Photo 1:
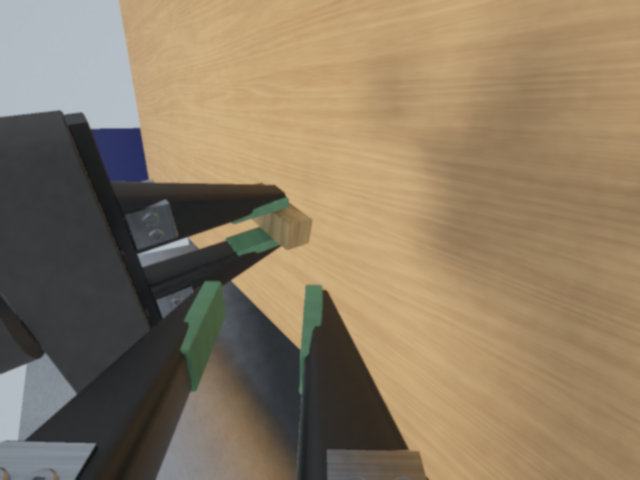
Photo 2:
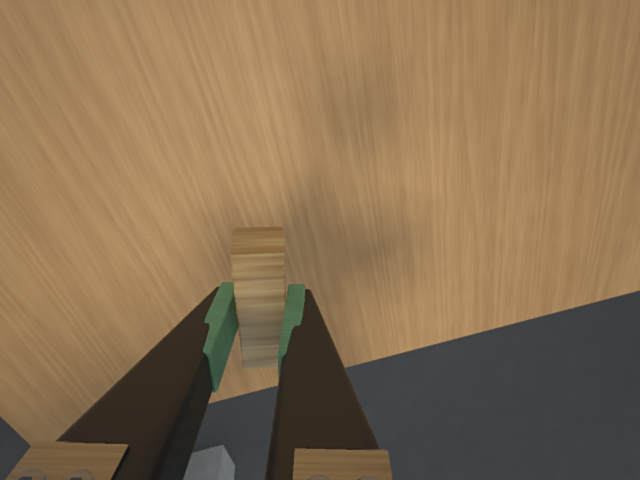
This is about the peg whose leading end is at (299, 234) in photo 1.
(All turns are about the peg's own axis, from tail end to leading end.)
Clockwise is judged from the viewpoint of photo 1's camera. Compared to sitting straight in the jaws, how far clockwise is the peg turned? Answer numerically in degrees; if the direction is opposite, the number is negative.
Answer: 8
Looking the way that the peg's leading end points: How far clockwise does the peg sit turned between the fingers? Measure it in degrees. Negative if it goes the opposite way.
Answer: -8
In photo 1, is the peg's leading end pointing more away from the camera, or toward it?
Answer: Toward
